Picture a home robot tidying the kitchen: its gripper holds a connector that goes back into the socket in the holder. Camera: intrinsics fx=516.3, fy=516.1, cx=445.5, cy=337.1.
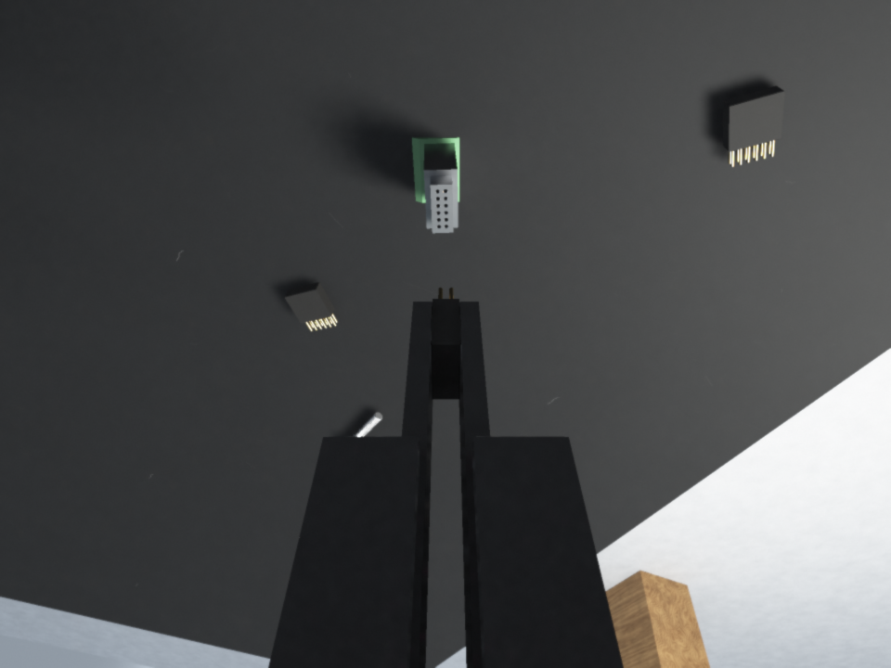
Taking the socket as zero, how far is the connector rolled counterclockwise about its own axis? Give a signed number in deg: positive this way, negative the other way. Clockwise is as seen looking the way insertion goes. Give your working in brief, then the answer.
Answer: Across its leading end, its midline runs from (438, 310) to (453, 310)
Matched to the socket, that would run from (438, 311) to (453, 310)
So it's rolled about 1° clockwise
Final answer: -1
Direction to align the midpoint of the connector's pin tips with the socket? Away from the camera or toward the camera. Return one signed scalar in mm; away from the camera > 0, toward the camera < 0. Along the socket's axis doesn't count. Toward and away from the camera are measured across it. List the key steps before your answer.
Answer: Leading end at (445, 310), socket at (442, 209)
Gap along the axis ≈ 58.5 mm
Pushed straight in, it lands at (440, 203)
Its miss has a component of 5.9 px toward the camera
Scale that way ≈ 2.8 px/mm
Offset = 5.9 / 2.8 = 2.1 mm
Final answer: +2.1
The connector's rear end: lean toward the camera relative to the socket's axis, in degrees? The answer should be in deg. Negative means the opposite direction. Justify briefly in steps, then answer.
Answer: Leading end at (445, 310)
20 mm back along its center line: (445, 365)
If it were straight, that would be at (448, 367)
The difference has a component of 1.6 px toward the camera
At about 3.4 px/mm, that's 1.6 / 3.4 = 0.5 mm
Its rear end leans asin(0.5 / 20) = 1° that way, so its leading end points away from the camera
Final answer: +1
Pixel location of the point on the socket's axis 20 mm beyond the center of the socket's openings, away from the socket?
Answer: (443, 239)
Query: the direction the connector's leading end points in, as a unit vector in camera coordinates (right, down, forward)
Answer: [0.00, -0.63, 0.78]
